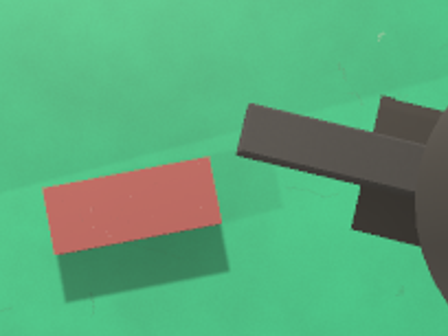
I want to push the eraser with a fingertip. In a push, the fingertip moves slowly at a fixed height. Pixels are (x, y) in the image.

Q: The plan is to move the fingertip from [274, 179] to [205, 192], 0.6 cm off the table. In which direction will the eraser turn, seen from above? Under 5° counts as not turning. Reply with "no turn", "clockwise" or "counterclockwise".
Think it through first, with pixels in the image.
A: In the image, it goes mostly left.
The center of mass is at [132, 206].
The push's line passes through the center of mass.
Pushing left, through the center of mass, slides it with almost no turn.
Answer: no turn
